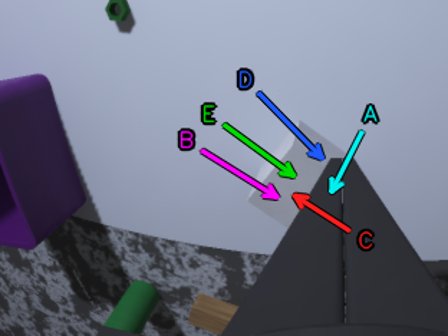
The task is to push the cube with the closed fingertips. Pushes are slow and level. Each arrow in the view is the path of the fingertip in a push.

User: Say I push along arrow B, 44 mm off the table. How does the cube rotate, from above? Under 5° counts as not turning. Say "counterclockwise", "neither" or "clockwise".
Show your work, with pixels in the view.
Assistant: The push goes from (202, 150) to (276, 196).
In the view, it goes mostly right.
The center of mass is at (304, 179). Projected to the push's height, it's at (302, 192).
The push's line passes below the center of mass.
Pushing right, below the center of mass, turns it counterclockwise.
Answer: counterclockwise
